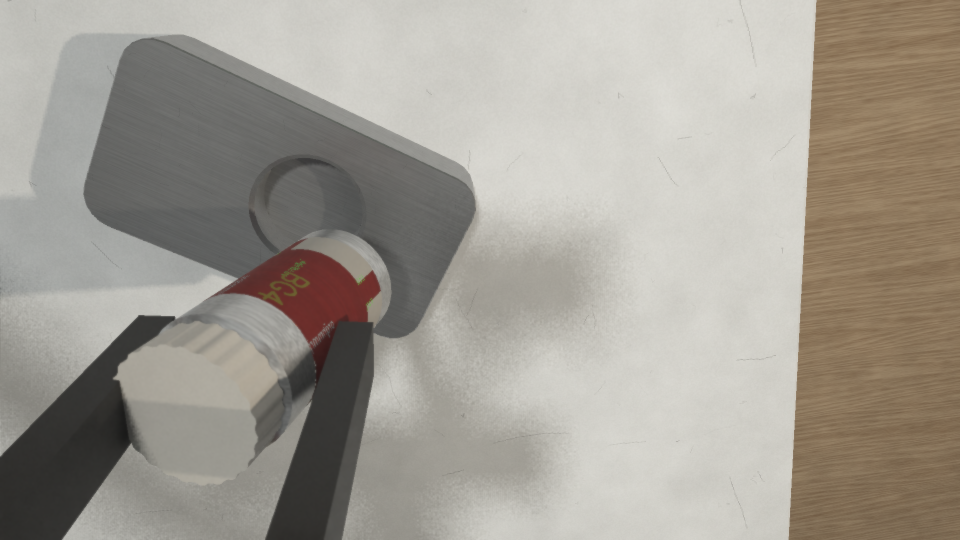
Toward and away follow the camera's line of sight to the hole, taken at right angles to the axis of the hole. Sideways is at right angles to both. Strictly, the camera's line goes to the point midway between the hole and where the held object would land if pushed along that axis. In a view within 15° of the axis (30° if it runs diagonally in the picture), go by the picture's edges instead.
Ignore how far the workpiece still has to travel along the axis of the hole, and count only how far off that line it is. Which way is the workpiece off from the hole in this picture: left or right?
right
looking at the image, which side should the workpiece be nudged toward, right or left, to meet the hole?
left
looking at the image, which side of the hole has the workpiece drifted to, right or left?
right
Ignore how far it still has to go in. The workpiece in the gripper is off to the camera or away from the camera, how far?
Away from the camera, 5.7 mm.
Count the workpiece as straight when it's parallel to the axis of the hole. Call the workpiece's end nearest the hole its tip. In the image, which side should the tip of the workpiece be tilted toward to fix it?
Left
